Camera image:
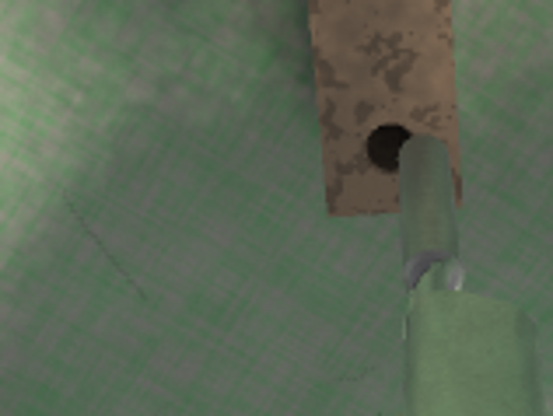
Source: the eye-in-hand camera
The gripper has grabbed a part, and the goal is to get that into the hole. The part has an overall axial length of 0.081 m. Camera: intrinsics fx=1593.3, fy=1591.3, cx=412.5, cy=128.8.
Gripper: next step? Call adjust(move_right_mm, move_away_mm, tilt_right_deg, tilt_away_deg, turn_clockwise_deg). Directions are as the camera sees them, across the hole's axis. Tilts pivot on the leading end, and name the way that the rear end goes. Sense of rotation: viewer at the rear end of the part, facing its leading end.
adjust(-4.1, 2.1, 0, 0, 0)
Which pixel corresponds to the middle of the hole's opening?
(390, 148)
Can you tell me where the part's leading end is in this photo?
(423, 156)
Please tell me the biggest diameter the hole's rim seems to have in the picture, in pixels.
50
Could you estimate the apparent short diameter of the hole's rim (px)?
47
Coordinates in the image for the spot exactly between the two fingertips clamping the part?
(452, 395)
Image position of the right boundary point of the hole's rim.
(415, 147)
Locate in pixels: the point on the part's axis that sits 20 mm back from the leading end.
(428, 218)
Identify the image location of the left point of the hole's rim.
(365, 150)
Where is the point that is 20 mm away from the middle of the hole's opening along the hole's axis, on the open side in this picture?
(392, 207)
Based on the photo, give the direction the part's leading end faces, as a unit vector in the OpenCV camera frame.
[-0.02, -0.34, 0.94]
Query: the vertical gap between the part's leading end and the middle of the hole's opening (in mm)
9.3
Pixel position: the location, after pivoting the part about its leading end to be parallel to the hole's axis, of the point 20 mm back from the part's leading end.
(428, 218)
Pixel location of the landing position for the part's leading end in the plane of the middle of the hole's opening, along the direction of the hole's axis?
(421, 131)
